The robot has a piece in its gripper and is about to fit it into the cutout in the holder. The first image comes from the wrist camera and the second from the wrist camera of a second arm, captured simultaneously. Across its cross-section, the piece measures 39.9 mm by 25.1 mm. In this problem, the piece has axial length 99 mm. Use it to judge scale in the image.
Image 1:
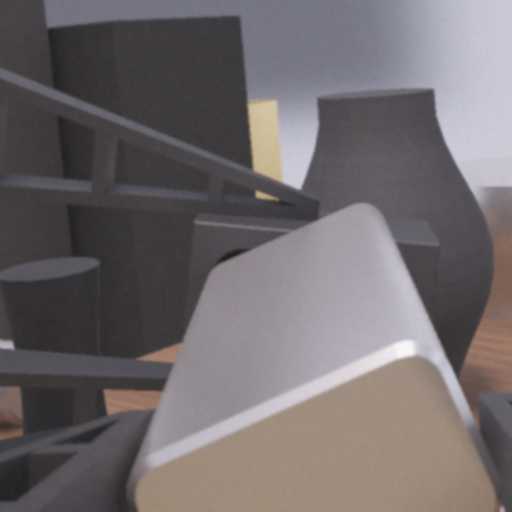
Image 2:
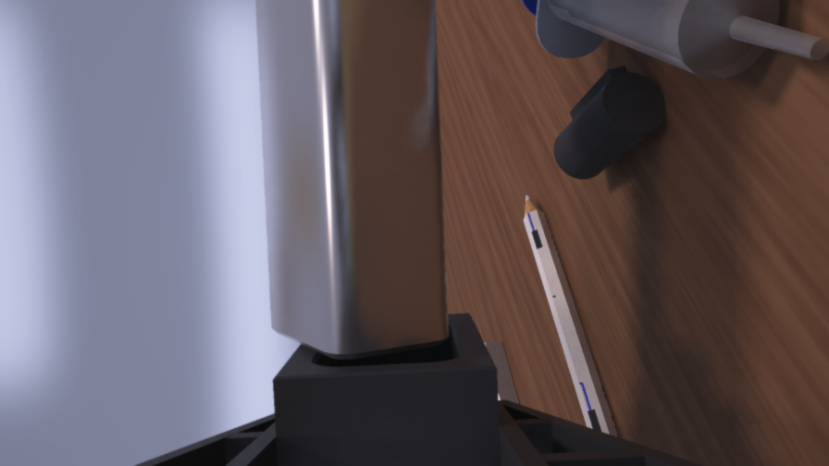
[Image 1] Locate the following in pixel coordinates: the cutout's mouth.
(309, 319)
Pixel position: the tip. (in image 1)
(311, 286)
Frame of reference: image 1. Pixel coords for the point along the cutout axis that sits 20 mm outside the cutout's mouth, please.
(308, 347)
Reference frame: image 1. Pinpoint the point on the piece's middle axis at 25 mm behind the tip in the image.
(312, 319)
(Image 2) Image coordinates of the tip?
(354, 336)
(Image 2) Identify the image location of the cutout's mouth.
(390, 338)
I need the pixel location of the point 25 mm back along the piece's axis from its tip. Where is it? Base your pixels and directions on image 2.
(349, 215)
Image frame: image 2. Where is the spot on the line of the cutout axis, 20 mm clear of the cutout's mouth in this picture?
(385, 242)
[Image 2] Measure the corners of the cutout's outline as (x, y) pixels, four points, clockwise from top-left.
(338, 323), (448, 317), (461, 360), (310, 367)
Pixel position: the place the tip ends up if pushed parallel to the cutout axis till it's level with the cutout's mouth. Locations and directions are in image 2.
(354, 340)
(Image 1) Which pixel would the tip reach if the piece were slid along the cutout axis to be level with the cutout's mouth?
(311, 285)
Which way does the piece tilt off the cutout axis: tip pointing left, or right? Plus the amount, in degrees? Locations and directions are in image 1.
Left, 1 deg
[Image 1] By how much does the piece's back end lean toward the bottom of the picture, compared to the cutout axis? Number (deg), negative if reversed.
+1
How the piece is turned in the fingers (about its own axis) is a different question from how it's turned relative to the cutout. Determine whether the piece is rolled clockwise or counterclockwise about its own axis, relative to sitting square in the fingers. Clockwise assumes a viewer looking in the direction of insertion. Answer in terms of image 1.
Counterclockwise
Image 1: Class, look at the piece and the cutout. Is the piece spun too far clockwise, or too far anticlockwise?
anticlockwise
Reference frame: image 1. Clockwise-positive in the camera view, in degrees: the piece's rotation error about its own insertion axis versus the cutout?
-30°
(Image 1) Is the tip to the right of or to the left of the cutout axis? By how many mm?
Right, 0.4 mm
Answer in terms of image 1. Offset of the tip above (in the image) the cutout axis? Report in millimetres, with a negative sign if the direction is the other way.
+7.3
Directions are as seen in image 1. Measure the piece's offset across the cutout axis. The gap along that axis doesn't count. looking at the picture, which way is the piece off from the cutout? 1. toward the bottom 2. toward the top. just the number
2
